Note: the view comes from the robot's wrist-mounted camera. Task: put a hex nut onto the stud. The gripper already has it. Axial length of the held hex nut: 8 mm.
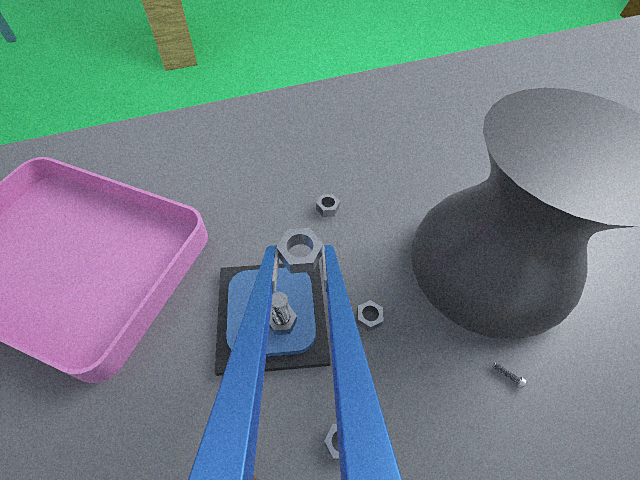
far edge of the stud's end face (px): [278, 291]
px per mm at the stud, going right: 1.9
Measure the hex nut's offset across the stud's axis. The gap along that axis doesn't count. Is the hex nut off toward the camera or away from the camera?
toward the camera
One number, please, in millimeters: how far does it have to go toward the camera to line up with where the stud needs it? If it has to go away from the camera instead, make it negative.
-5.6 mm
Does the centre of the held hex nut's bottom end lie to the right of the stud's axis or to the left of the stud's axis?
right
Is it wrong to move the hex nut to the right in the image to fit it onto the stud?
Yes
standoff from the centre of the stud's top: 51.4 mm
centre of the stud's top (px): [278, 299]
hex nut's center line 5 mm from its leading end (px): [300, 249]
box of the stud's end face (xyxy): [270, 291, 287, 307]
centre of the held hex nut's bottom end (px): [300, 255]
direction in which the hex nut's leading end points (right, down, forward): [-0.01, 0.49, 0.87]
